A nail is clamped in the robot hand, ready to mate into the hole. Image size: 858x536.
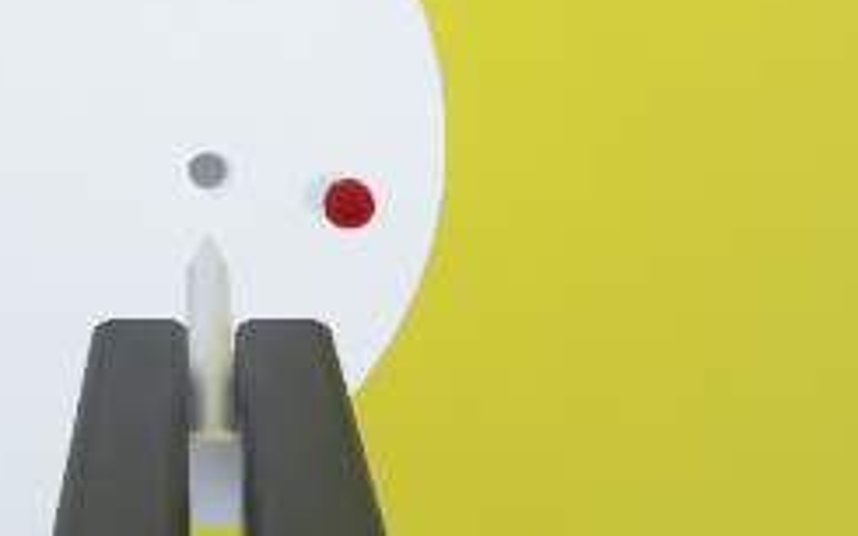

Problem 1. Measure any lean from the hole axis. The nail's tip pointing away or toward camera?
toward

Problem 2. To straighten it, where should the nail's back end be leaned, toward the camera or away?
It should be leaned toward the camera.

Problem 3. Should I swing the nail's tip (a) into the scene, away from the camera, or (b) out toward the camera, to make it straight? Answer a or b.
a

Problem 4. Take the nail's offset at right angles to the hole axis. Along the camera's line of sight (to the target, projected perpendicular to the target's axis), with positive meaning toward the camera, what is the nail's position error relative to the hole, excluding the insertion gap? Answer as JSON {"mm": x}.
{"mm": 4.3}

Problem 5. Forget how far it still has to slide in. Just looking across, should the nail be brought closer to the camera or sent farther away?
farther away
